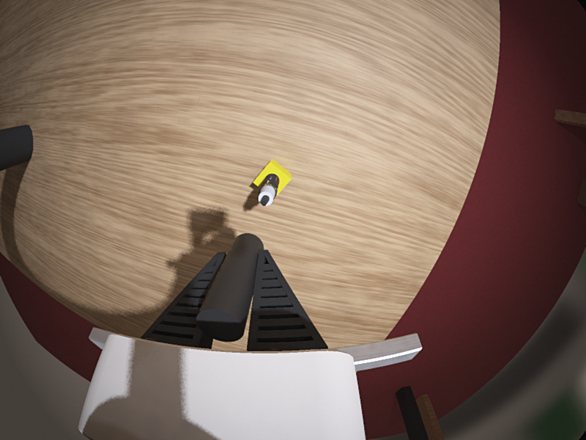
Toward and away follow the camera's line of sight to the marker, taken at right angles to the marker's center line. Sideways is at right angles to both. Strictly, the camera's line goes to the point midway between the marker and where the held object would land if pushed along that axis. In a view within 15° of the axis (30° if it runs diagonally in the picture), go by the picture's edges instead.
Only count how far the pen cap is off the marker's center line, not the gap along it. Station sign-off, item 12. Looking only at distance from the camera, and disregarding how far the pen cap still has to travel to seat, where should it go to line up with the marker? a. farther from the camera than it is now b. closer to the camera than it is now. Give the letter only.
b

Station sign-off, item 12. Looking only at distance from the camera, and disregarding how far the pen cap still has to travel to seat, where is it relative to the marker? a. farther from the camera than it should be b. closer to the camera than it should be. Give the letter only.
a
